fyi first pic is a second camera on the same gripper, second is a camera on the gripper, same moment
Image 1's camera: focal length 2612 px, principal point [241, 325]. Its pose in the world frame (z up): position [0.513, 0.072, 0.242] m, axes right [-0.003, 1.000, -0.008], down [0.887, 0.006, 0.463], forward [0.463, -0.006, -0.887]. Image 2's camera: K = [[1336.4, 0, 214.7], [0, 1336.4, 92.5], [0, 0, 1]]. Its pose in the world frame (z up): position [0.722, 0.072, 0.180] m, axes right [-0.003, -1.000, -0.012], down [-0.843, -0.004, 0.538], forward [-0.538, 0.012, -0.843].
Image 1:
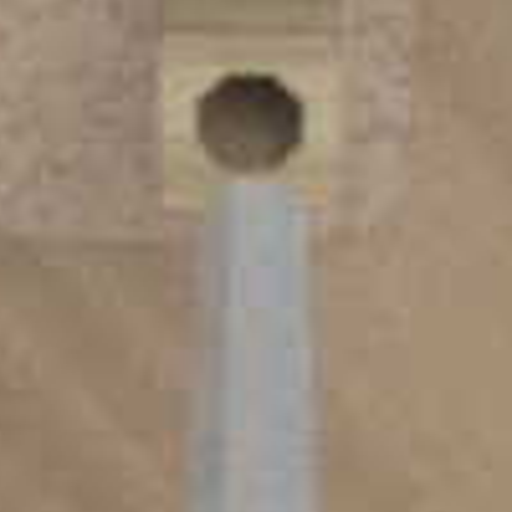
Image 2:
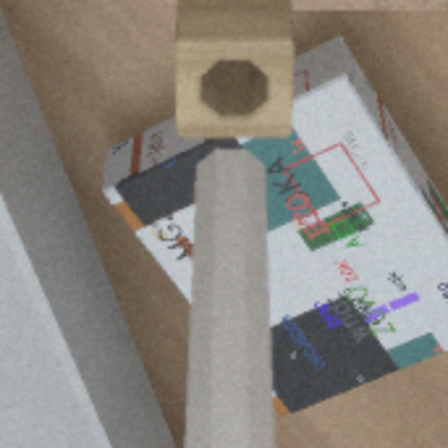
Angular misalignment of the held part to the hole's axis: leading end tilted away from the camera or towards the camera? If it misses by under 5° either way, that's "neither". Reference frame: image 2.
neither
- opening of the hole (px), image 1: [249, 125]
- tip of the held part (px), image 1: [253, 230]
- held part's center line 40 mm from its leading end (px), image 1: [251, 458]
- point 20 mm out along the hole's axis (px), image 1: [248, 212]
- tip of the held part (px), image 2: [230, 176]
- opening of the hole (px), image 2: [234, 90]
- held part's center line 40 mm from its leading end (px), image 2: [229, 387]
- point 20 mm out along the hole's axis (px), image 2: [234, 167]
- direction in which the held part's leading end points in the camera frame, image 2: [0.01, -0.54, 0.84]
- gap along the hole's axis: 22.8 mm
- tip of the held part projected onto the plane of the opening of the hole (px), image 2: [231, 88]
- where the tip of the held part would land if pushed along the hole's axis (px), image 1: [254, 129]
